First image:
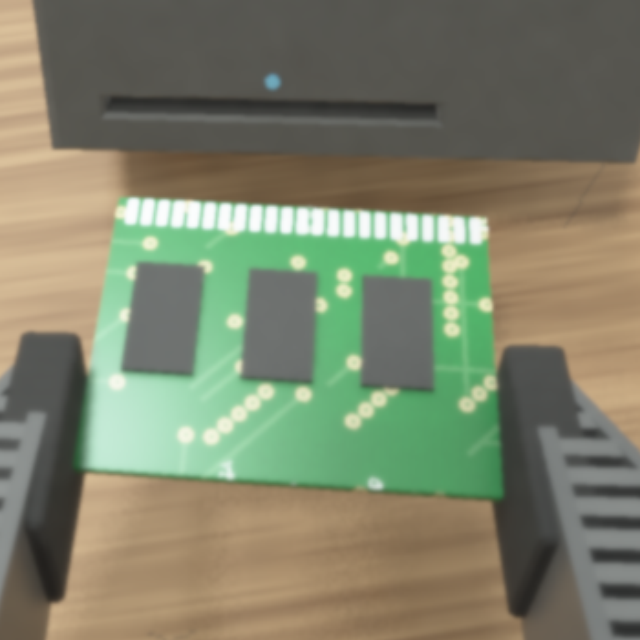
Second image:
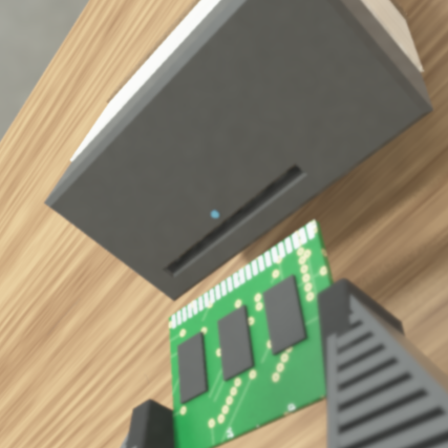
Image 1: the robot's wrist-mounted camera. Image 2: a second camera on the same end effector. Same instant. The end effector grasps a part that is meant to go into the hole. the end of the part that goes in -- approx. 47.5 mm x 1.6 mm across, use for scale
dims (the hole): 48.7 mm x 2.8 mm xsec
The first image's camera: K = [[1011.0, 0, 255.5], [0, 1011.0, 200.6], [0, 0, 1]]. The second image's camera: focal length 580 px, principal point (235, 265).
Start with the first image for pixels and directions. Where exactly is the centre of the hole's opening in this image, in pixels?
(272, 110)

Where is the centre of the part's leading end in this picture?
(301, 209)

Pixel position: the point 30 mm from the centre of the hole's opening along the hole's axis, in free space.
(268, 241)

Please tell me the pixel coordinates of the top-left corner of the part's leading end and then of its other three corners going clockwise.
(122, 196), (482, 216), (480, 223), (124, 202)

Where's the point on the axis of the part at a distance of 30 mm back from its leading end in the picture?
(288, 431)

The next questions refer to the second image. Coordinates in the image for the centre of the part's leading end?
(236, 273)

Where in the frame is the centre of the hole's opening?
(229, 225)

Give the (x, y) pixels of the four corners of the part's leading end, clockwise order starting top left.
(169, 316), (312, 220), (317, 223), (174, 317)

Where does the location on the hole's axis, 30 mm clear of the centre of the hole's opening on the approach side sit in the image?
(211, 304)

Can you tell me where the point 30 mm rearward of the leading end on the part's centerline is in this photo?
(252, 398)

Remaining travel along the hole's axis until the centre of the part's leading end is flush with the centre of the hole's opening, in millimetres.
20.7 mm

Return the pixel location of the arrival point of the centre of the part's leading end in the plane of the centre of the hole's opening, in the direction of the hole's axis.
(246, 222)

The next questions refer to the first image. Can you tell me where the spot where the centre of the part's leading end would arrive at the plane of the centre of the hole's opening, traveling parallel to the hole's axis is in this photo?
(299, 123)

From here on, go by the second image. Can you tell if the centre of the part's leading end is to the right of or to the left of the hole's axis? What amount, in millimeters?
right, 4.1 mm

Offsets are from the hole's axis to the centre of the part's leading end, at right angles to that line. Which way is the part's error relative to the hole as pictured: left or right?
Right

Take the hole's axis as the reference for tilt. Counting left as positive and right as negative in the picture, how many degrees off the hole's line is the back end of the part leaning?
-15°

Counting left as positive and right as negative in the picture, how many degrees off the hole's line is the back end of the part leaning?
-15°

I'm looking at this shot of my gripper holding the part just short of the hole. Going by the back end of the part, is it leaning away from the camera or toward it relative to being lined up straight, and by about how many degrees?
Away from the camera, 14°

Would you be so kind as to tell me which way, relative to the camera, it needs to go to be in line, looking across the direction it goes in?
Away from the camera

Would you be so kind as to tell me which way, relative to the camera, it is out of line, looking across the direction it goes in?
Toward the camera

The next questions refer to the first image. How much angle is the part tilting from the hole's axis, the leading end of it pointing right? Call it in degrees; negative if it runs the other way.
3

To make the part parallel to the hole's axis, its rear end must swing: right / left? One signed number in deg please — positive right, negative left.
3
